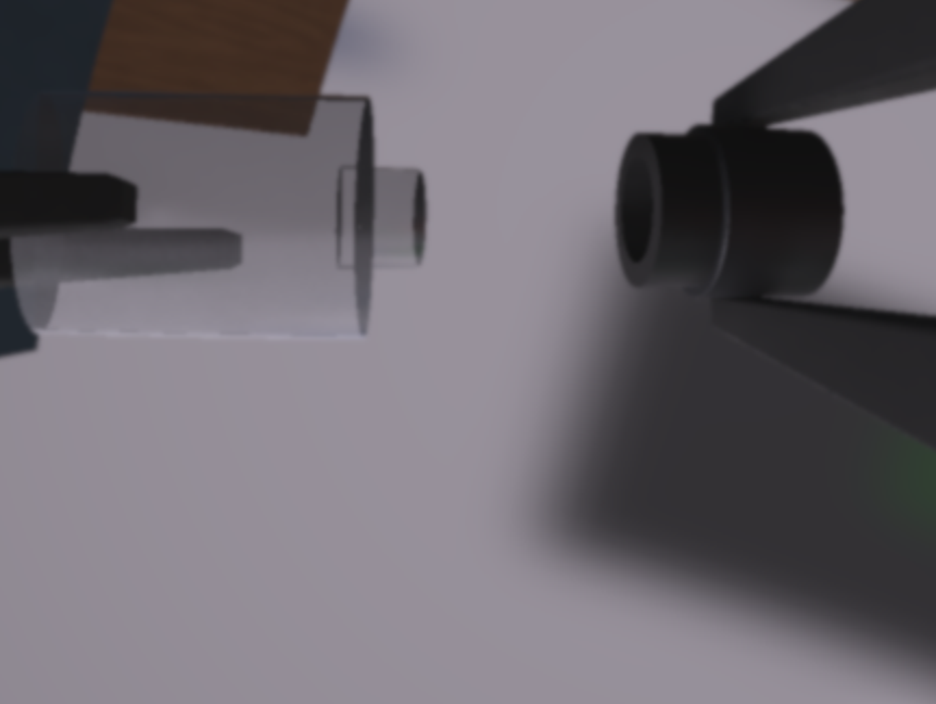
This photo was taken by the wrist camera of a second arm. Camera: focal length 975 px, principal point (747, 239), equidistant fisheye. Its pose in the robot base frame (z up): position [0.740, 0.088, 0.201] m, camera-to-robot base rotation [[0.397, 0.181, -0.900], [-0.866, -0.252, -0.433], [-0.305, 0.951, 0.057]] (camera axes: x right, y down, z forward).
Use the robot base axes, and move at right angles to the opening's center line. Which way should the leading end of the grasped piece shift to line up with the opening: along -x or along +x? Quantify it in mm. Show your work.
Move down in the image ≈ -1.5 mm, along [0.15, -0.25, 0.96]
Move farther from the camera ≈ 0.7 mm, along [-0.99, -0.04, 0.15]
x: -1.5 × 0.15 + 0.7 × -0.99 = -0.9 mm
=> -x, 0.9 mm
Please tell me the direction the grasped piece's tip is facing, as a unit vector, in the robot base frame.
[-0.06, -0.97, -0.23]
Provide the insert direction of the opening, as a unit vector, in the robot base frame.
[0.00, -0.97, -0.25]
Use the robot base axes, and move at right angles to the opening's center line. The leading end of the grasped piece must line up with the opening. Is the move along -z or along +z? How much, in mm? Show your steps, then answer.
Move down in the image ≈ -1.5 mm, along [0.15, -0.25, 0.96]
Move farther from the camera ≈ 0.7 mm, along [-0.99, -0.04, 0.15]
z: -1.5 × 0.96 + 0.7 × 0.15 = -1.3 mm
=> -z, 1.3 mm
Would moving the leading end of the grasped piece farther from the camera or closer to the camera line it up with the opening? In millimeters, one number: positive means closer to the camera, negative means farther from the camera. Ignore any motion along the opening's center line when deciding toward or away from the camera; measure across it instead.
-0.7
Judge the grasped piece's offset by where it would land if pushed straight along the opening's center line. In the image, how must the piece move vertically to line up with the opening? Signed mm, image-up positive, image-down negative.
+1.5 mm
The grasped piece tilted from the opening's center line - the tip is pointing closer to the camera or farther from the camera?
farther
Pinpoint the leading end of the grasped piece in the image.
(419, 218)
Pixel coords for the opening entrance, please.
(636, 209)
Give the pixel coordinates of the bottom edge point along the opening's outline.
(635, 263)
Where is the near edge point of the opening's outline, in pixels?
(653, 209)
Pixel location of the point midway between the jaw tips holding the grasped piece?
(191, 228)
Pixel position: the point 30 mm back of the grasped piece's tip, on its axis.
(180, 214)
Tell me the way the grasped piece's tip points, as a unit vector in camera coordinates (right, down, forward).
[0.89, 0.01, 0.46]
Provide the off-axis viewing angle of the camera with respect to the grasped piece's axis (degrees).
82 deg
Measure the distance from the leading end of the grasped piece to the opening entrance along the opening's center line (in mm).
28.6 mm
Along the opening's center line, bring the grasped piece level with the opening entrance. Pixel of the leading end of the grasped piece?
(637, 221)
